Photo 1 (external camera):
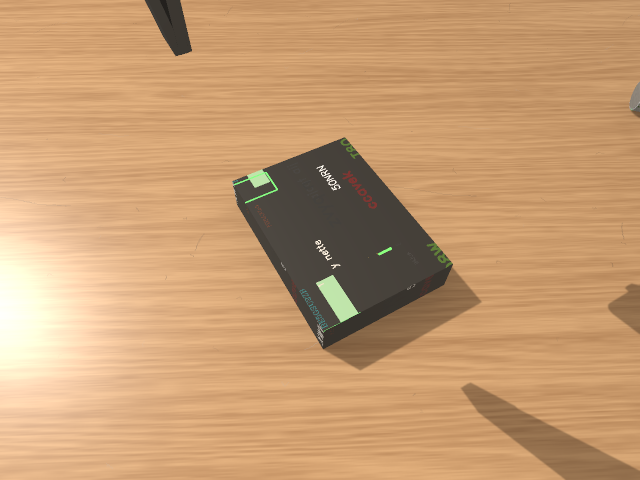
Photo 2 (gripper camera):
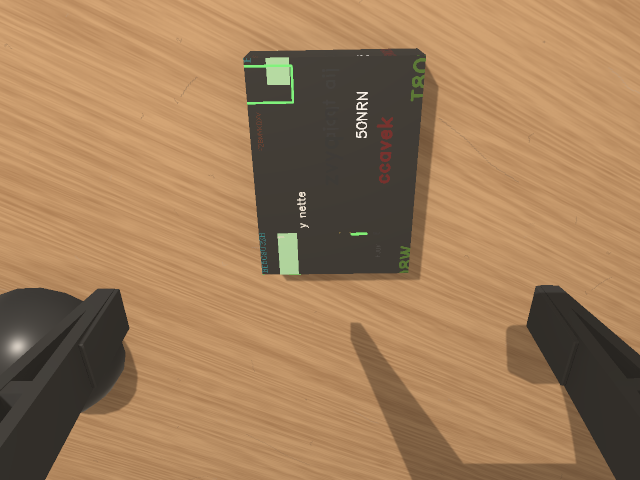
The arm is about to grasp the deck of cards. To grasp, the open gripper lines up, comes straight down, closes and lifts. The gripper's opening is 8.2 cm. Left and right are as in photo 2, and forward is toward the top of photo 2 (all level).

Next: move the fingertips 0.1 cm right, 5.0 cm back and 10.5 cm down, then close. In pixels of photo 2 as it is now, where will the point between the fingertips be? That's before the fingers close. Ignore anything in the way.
(326, 257)

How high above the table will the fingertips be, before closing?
0.8 cm

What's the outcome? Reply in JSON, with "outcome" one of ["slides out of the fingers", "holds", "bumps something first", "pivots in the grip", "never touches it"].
{"outcome": "holds"}

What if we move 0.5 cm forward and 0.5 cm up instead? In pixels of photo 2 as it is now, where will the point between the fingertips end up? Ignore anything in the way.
(326, 299)

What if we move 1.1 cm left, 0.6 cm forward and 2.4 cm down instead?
(279, 225)

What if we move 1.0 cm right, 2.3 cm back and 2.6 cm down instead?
(363, 319)

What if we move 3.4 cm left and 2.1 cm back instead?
(172, 383)

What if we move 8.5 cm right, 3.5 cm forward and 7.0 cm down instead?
(615, 68)

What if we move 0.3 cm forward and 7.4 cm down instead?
(325, 167)

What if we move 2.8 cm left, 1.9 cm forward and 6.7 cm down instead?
(234, 125)
